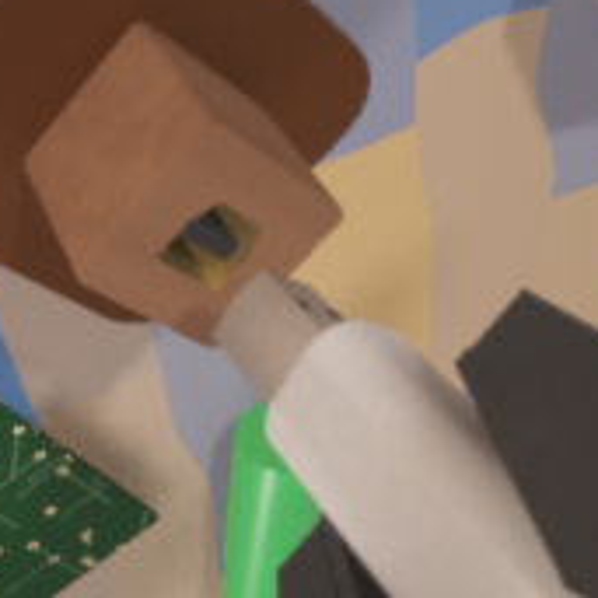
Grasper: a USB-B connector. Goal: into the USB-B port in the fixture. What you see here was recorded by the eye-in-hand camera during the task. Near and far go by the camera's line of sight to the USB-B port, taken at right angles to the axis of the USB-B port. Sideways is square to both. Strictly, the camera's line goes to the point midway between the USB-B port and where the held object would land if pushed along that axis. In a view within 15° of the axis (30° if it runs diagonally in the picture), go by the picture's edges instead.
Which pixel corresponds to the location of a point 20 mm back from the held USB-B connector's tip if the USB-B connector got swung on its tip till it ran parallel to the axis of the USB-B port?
(368, 471)
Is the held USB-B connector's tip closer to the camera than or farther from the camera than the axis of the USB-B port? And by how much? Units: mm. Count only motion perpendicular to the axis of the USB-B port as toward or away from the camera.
0.6 mm closer
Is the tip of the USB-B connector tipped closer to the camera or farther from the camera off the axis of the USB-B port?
farther
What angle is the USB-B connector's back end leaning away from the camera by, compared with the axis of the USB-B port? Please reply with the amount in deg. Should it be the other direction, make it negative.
-3.8
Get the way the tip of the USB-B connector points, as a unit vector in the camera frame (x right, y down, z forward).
[-0.35, -0.56, 0.75]
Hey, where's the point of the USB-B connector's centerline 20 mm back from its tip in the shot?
(386, 446)
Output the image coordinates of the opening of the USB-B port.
(214, 245)
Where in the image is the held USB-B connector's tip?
(264, 310)
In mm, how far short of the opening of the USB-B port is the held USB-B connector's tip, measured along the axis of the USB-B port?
11.2 mm
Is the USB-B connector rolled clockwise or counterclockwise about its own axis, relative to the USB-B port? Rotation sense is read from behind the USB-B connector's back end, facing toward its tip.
counterclockwise
